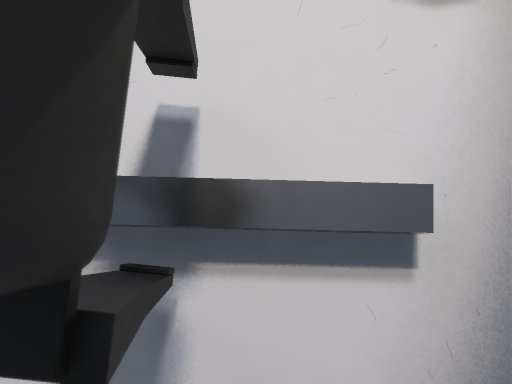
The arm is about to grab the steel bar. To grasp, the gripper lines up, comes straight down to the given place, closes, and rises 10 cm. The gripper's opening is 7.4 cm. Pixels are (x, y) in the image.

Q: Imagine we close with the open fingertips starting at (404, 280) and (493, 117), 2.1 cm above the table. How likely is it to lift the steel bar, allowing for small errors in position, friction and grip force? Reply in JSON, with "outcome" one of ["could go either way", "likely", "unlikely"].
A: {"outcome": "unlikely"}
